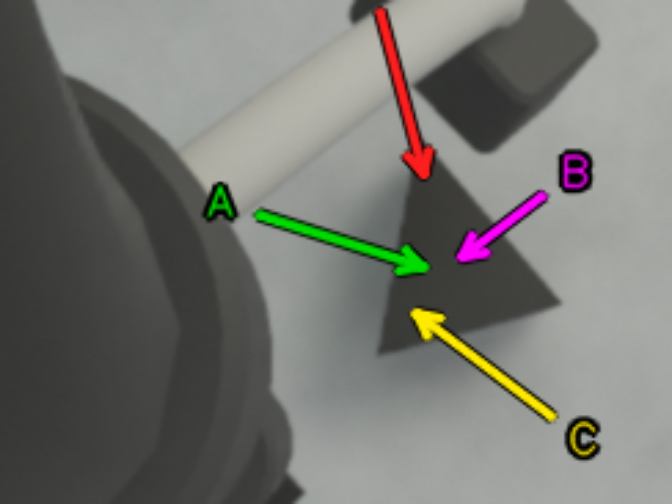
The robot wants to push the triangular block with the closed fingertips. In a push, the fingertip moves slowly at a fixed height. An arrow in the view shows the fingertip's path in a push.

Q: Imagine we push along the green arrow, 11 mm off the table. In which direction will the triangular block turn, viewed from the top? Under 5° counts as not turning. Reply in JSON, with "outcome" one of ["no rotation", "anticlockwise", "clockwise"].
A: {"outcome": "no rotation"}

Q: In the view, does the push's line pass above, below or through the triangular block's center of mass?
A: Through it

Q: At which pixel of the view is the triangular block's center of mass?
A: (448, 270)

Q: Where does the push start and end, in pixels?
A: From (259, 214) to (423, 266)
